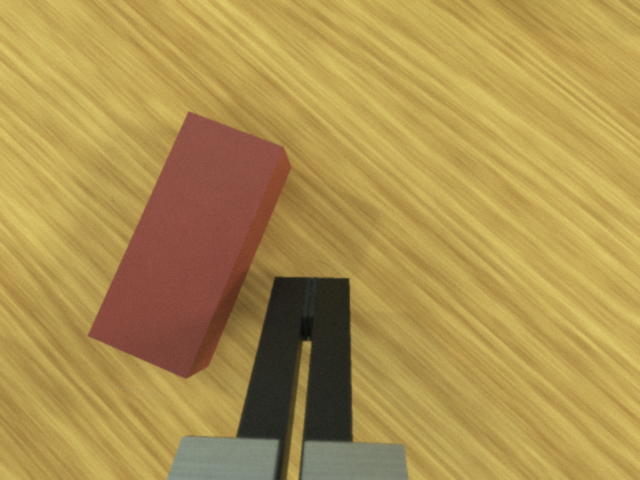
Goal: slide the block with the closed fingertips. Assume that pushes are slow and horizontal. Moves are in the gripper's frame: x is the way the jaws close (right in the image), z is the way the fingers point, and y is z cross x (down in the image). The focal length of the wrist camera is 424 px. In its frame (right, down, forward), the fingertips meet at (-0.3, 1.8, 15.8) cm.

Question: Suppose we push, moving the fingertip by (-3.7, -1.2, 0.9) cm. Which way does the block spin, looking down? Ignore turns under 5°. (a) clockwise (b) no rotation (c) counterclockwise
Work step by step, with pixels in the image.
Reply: The push goes from (312, 288) to (215, 247).
In the image, it goes mostly left.
The center of mass is at (198, 243).
The push's line passes through the center of mass.
Pushing left, through the center of mass, slides it with almost no turn.
Answer: b

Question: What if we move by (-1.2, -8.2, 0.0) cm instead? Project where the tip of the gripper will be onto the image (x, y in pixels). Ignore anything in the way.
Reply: (264, 48)

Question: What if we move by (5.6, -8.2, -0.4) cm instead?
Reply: (522, 49)

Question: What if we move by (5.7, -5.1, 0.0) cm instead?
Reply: (496, 159)
